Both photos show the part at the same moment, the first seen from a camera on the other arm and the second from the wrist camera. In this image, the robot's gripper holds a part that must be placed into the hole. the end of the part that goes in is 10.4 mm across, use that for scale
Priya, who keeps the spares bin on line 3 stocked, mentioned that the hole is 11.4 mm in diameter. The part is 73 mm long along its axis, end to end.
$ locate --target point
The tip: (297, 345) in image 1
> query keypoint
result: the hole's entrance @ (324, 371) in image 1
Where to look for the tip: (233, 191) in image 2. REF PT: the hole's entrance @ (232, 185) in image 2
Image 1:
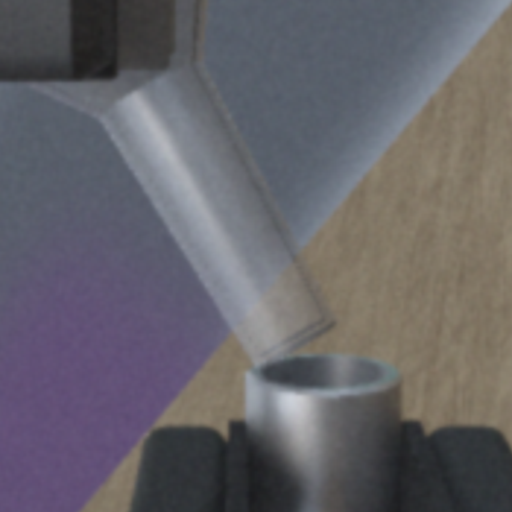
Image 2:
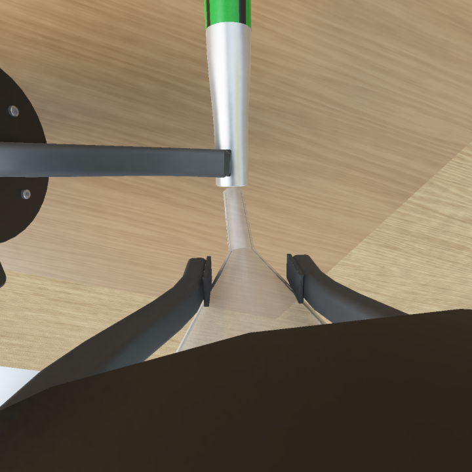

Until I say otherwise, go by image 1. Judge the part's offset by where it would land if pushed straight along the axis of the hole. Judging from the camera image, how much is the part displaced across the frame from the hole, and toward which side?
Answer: 2.4 mm toward the left
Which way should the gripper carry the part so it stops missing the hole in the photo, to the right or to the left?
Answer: It should carry it to the right.
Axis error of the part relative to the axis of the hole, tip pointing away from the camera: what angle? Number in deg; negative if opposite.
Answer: -7
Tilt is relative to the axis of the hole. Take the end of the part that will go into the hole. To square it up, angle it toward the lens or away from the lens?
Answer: Away from the lens
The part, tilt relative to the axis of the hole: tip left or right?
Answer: right
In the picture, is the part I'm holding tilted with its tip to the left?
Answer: No
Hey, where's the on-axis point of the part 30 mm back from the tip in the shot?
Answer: (129, 51)
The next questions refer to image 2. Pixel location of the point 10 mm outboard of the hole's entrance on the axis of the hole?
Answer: (232, 208)
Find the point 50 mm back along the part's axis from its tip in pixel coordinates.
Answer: (250, 312)
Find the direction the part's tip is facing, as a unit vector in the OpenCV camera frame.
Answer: [-0.13, -0.95, 0.27]
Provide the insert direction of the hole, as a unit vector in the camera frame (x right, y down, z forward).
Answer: [-0.02, -0.97, -0.25]
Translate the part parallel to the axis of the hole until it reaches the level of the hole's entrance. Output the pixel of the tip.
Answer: (232, 185)
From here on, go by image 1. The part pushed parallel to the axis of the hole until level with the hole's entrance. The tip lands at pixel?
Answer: (297, 370)
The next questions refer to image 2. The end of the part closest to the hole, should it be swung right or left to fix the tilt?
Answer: It should be swung right.
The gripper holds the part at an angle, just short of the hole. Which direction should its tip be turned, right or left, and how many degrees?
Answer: Right, 6 degrees
